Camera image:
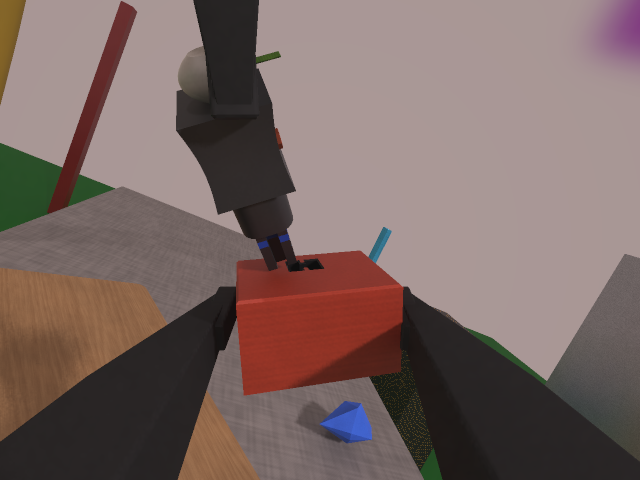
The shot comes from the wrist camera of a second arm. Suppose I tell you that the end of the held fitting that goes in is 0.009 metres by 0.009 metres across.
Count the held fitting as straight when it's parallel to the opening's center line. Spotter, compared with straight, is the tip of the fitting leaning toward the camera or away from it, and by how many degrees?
Away from the camera, 32°

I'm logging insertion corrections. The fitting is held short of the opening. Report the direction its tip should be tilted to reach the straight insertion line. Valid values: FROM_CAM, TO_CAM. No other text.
TO_CAM
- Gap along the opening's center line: 3 mm
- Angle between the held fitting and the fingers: 33°
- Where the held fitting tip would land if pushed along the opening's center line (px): (281, 267)
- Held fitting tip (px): (280, 257)

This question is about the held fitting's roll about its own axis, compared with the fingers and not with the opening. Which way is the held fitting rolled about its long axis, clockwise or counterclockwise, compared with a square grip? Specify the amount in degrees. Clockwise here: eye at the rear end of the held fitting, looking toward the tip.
Clockwise, 4°

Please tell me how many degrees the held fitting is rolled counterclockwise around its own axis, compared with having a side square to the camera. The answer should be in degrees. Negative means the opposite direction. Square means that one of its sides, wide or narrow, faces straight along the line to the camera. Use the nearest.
-4
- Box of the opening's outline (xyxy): [286, 259, 322, 270]
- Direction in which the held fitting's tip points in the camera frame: [0.16, 0.67, 0.72]
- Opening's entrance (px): (304, 264)
